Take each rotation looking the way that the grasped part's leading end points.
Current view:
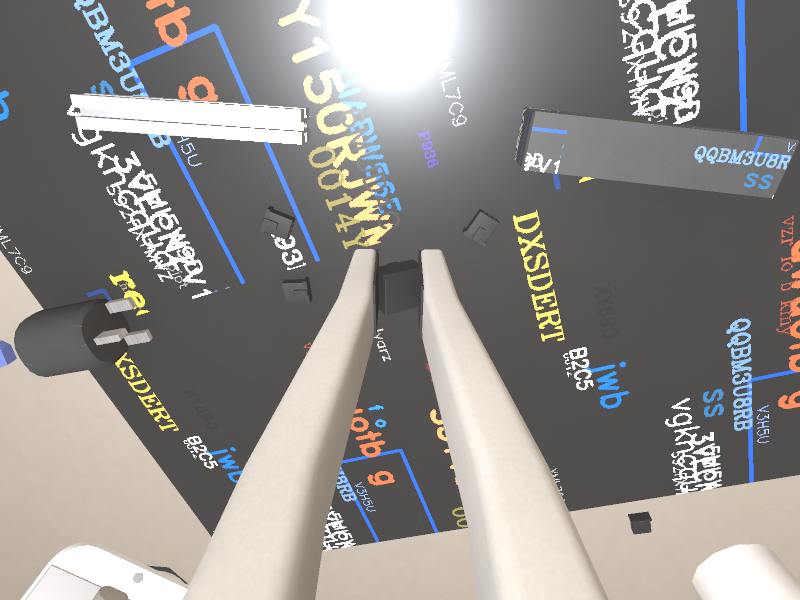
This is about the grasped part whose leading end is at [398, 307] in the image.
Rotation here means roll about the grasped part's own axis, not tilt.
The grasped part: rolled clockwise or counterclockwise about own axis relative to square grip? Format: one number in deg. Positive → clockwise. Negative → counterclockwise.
-29
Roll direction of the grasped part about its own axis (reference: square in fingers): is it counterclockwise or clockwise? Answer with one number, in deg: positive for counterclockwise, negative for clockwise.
29
